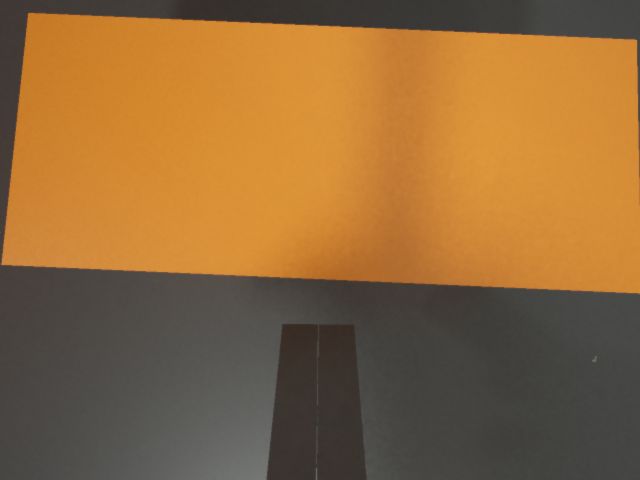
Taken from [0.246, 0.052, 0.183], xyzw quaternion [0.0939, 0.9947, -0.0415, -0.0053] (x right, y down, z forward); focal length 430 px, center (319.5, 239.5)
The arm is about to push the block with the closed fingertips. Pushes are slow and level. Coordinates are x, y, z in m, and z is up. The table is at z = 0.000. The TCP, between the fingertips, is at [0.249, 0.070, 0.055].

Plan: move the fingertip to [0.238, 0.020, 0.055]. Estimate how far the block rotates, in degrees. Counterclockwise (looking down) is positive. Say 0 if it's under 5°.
0

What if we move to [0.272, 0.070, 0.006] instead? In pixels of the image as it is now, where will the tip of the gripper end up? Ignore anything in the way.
[264, 329]

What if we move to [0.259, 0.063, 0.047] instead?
[281, 316]

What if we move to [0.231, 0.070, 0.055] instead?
[377, 324]

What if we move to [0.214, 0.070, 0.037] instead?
[420, 309]
